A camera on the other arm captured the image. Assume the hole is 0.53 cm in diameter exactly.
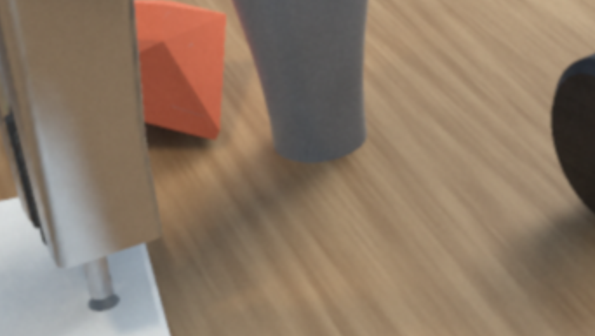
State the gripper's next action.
It's lined up and straight, so slide it straight in.
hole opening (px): (103, 302)
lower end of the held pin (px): (102, 295)
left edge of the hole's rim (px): (87, 305)
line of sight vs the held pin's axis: 58 degrees
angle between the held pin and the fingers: 1 degree
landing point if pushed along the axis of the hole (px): (104, 302)
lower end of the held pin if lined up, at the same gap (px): (102, 295)
